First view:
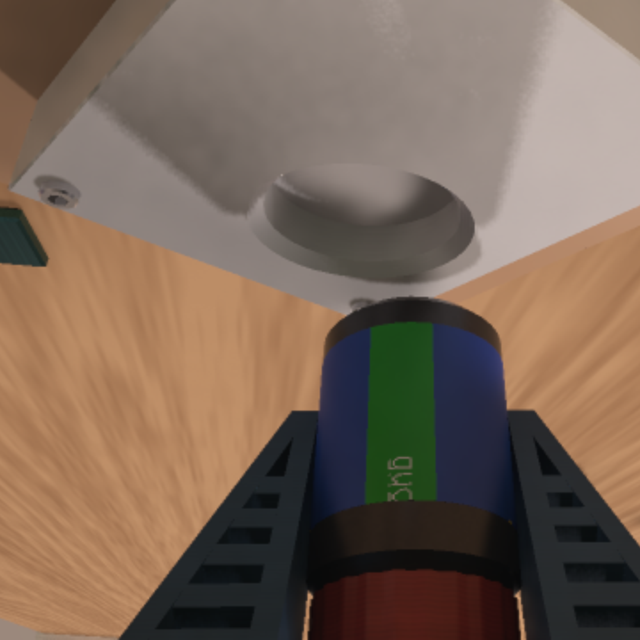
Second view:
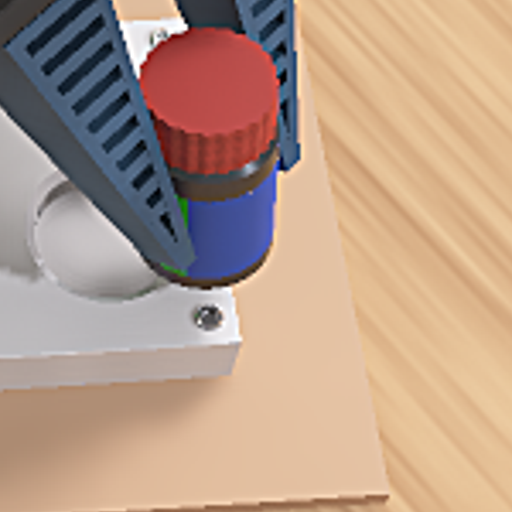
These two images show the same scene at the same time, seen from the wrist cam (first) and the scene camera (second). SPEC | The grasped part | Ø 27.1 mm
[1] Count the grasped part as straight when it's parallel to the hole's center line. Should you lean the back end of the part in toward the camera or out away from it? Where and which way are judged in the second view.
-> toward
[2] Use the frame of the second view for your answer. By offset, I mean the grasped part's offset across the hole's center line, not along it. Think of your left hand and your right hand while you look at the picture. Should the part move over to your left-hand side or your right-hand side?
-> It should move over to the left-hand side.
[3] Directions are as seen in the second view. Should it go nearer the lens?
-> No
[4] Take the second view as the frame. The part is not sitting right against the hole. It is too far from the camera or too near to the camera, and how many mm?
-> Too near to the camera, by 2 mm.
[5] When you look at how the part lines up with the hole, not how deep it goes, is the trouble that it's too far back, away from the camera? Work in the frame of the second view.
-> No
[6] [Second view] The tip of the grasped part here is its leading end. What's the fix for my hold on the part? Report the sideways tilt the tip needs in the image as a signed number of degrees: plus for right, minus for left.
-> -8°
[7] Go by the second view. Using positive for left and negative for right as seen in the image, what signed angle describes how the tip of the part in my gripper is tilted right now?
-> -8°
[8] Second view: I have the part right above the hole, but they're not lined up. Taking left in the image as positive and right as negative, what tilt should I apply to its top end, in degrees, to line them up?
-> -8°
